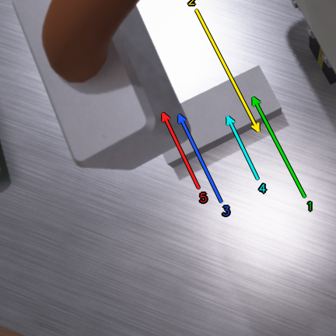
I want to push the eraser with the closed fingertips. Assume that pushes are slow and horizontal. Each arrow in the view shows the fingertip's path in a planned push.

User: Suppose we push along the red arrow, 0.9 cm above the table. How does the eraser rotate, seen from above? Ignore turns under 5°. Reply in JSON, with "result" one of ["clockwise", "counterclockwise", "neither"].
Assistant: {"result": "clockwise"}
